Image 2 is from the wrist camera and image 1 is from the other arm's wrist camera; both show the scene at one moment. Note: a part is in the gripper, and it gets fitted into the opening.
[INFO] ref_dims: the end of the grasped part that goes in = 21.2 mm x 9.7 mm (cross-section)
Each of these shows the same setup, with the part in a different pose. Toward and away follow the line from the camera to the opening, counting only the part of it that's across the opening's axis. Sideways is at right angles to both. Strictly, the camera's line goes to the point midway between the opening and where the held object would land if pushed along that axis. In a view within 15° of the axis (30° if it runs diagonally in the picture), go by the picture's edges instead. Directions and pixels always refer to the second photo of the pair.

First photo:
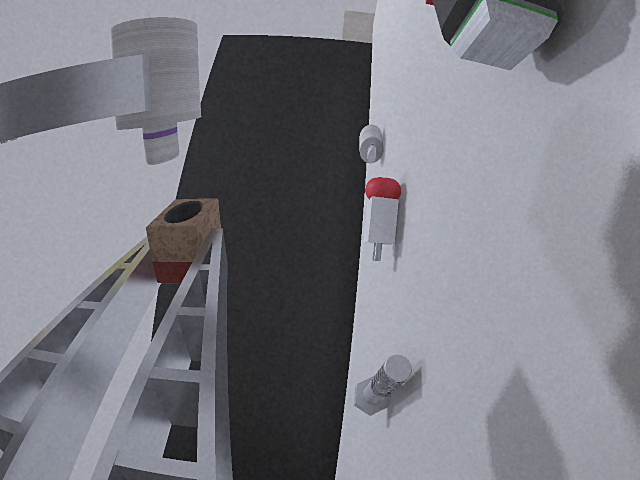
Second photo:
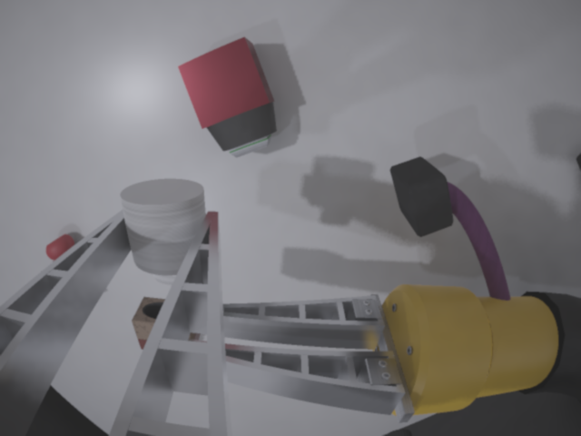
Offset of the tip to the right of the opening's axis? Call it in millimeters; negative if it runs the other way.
8.6
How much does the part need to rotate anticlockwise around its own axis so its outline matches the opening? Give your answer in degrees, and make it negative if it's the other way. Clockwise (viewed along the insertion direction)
0.0
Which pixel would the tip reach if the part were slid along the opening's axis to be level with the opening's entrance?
[181, 314]
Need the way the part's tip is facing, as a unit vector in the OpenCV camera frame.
[-0.03, 0.89, 0.45]

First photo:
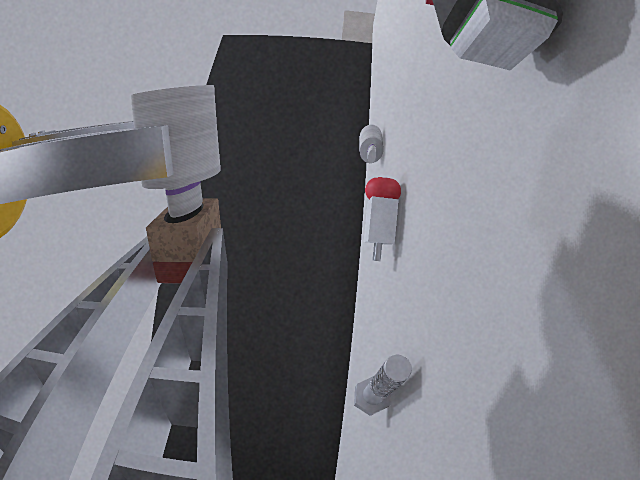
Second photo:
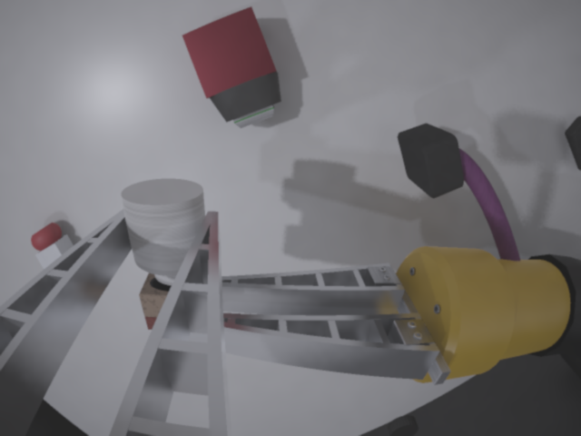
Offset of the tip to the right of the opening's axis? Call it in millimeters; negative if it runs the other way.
0.2
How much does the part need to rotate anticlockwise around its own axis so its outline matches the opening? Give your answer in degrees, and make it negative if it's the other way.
11.3
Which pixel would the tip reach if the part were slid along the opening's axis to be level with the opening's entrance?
[175, 281]
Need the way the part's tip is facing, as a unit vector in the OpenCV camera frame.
[-0.03, 0.89, 0.45]

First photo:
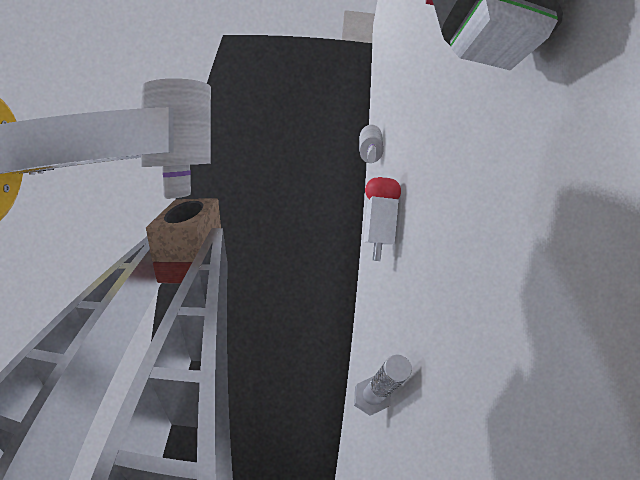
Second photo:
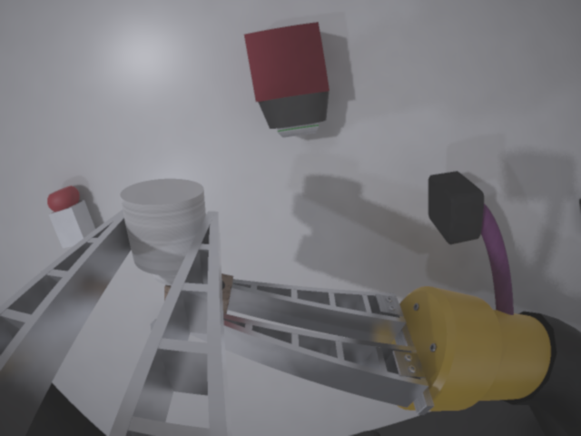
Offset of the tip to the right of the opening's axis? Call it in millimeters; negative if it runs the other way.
-12.5
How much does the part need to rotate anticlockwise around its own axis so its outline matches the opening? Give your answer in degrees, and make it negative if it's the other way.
0.0
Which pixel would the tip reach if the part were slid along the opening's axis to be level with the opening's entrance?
[174, 284]
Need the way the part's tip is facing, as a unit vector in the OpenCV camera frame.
[-0.03, 0.89, 0.45]

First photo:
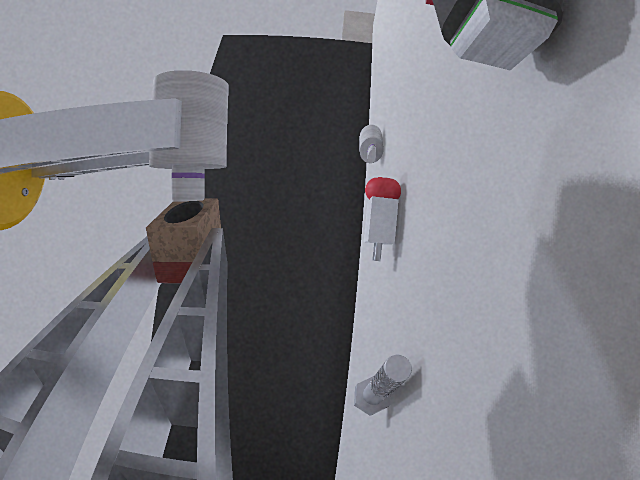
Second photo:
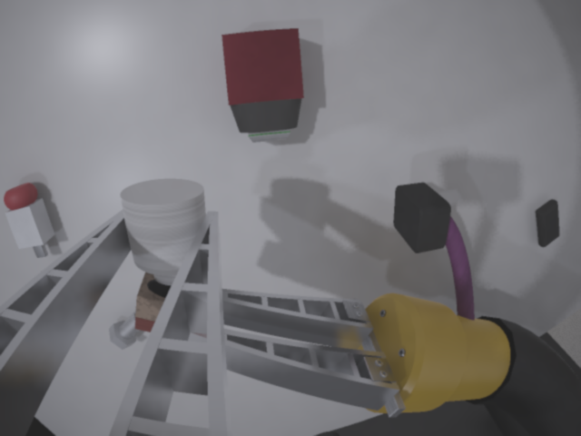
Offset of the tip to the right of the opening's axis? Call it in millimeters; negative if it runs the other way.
0.3
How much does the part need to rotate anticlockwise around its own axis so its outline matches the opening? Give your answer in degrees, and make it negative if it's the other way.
7.5
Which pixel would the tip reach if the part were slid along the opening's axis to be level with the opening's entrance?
[173, 286]
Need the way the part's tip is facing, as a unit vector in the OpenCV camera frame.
[-0.03, 0.89, 0.45]

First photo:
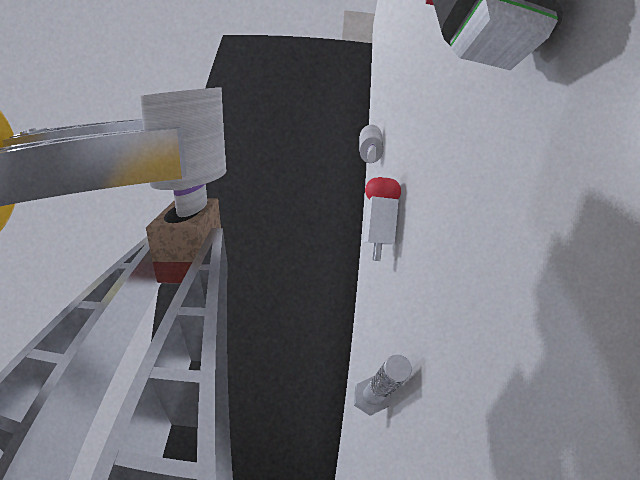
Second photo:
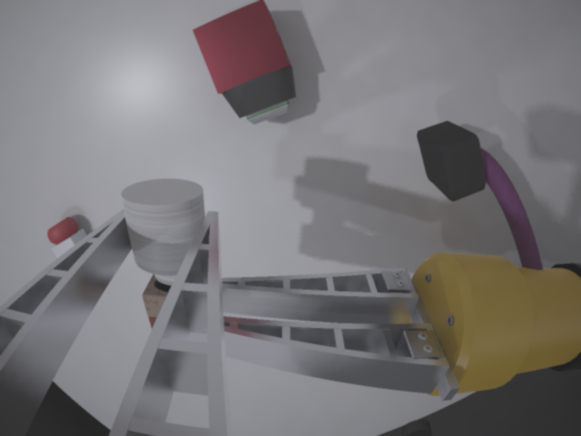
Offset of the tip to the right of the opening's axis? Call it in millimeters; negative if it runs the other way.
-1.5
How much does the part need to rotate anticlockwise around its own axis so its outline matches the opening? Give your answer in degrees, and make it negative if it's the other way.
7.6
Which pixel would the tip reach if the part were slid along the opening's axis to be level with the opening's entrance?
[175, 280]
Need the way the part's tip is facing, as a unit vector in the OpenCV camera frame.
[-0.03, 0.89, 0.45]
